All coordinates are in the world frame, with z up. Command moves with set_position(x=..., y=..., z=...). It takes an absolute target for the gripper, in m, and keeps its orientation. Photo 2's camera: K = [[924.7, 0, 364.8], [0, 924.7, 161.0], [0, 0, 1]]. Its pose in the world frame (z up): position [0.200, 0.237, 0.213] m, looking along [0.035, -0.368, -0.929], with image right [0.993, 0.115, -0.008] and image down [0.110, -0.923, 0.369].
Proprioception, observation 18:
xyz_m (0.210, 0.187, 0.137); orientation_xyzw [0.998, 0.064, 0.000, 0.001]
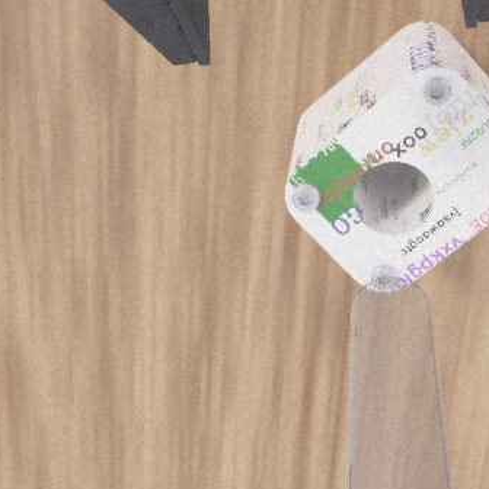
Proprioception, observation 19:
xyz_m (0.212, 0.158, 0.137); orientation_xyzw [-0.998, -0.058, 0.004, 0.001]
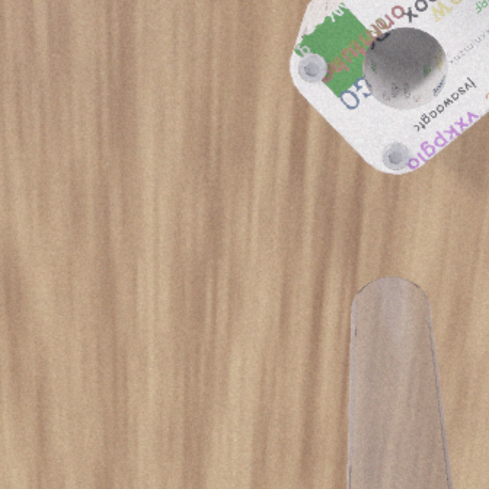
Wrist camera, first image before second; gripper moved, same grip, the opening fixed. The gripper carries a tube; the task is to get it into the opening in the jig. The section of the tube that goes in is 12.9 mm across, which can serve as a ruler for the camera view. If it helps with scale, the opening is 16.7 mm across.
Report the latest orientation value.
[-0.998, -0.058, 0.004, 0.001]
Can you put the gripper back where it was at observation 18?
set_position(x=0.210, y=0.187, z=0.137)
